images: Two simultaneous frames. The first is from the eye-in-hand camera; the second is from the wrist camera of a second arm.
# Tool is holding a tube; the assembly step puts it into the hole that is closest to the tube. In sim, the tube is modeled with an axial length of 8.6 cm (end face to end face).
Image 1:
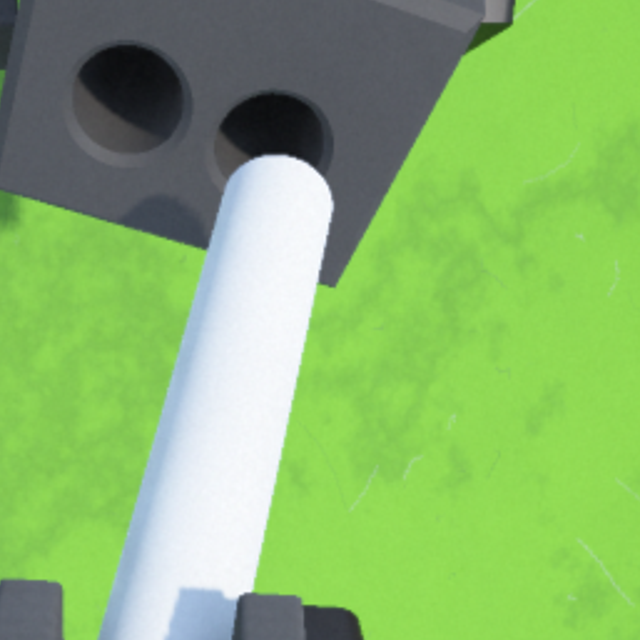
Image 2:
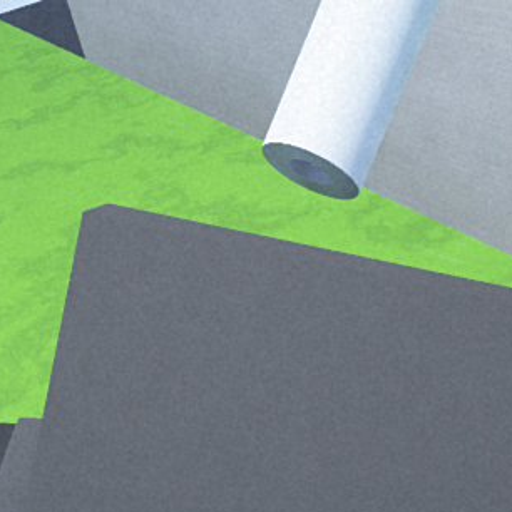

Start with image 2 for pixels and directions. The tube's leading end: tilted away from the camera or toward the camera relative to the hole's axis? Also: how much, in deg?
toward, 3 deg

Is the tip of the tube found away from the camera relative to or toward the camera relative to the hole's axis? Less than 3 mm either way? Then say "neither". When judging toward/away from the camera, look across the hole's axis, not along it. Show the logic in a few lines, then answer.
Image 2: leading end at [310, 172], hole at [292, 275]
Image 1: leading end at [277, 205], hole at [268, 152]
Let g be the gap along the axis, d the offset away from image 2's camera, and s the offset to the right in image 2
s ≈ -0.8 mm
In image 2 it looks 12.5 mm out along the axis: 0.99 g - 0.15 d = 12.5
In image 1 it looks 5.9 mm out along the axis: 0.54 g + 0.83 d - 0.12 s = 5.9
Solving: g = 12.5 mm, d = -1.1 mm
Final answer: neither

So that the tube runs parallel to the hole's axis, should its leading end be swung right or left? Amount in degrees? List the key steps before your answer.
Leading end at [310, 172]
20 mm back along its center line: [374, 17]
If it were straight, that would be at [350, 3]
The difference has a component of 27.2 px right
At about 8.25 px/mm, that's 27.2 / 8.25 = 3.3 mm
Its back end leans asin(3.3 / 20) = 9° that way, so its leading end points left
Final answer: right, 9 deg
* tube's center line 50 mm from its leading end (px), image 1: [196, 533]
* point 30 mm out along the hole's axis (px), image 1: [270, 311]
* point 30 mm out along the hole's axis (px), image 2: [349, 31]
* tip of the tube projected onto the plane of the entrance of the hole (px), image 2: [287, 272]
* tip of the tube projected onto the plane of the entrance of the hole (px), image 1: [276, 143]
